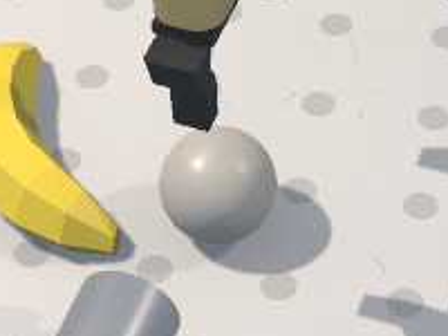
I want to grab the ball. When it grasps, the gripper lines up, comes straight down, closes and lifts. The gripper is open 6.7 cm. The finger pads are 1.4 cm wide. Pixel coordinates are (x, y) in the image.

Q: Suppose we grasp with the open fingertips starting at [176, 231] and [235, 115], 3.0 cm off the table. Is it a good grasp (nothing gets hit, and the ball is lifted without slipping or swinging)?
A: Yes
